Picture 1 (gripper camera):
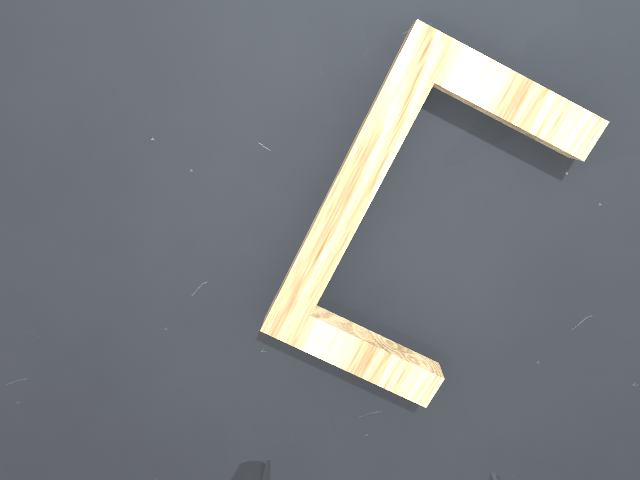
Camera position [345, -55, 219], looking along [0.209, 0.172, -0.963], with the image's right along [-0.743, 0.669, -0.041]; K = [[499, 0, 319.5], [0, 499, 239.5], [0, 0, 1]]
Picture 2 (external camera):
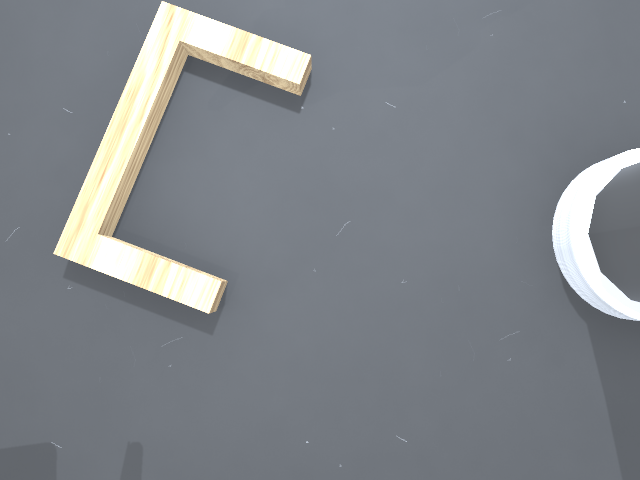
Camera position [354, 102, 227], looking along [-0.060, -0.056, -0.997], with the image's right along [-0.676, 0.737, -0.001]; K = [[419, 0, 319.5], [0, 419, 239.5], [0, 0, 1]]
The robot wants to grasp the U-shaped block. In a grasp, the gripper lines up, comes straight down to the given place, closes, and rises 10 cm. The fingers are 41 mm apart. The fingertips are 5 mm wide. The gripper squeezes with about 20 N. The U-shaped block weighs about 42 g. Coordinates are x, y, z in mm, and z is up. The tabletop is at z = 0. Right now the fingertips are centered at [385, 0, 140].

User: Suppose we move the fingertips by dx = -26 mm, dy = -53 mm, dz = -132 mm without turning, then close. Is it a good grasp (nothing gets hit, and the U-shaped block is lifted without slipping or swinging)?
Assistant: No

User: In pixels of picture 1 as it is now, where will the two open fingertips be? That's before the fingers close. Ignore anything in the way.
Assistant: [271, 127] and [370, 131]

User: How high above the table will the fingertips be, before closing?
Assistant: 8 mm

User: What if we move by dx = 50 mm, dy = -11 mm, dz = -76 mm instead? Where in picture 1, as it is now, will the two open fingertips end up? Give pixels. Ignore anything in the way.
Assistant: [176, 374] and [292, 380]

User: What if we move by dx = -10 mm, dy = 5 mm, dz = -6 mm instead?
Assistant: [327, 438] and [535, 449]

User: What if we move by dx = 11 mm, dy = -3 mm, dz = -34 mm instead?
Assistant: [249, 393] and [408, 401]

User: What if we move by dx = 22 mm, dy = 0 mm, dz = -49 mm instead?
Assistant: [239, 391] and [379, 398]
